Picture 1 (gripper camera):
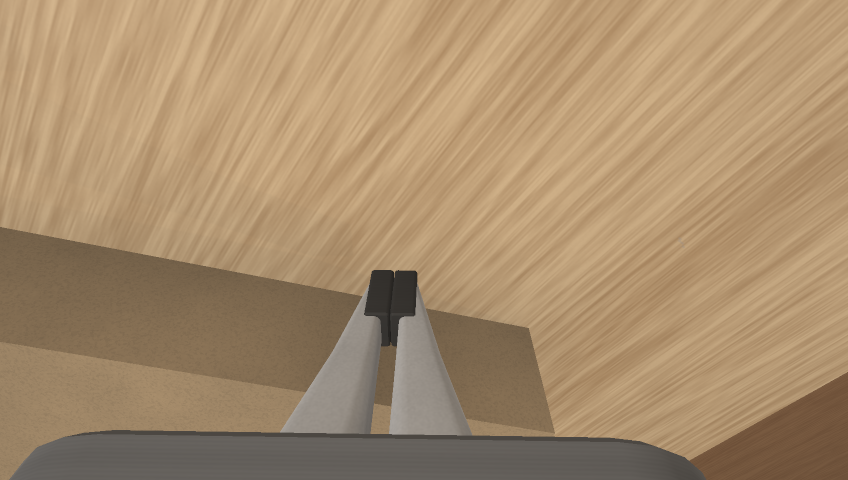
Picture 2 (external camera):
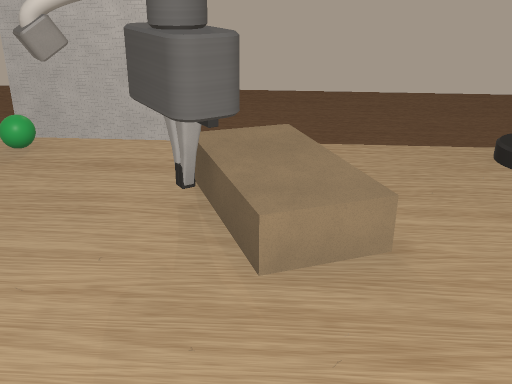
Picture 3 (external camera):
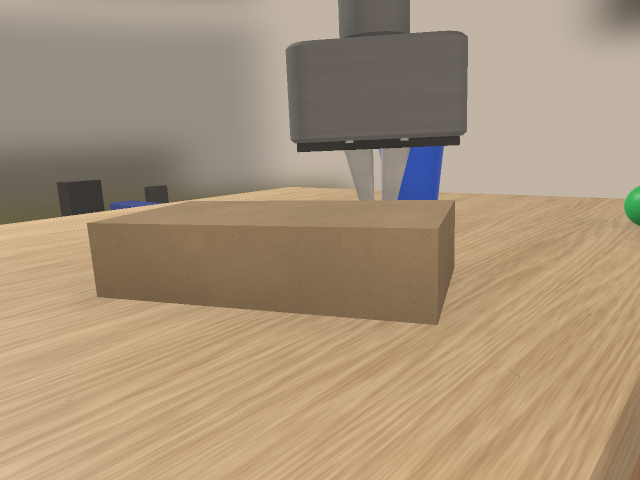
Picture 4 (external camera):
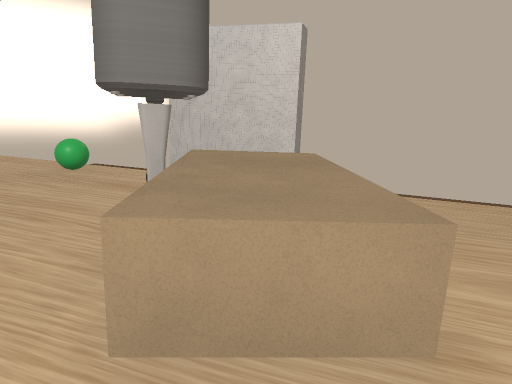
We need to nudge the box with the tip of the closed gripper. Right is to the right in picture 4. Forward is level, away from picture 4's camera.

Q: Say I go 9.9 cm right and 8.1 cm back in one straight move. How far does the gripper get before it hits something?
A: About 1.2 cm
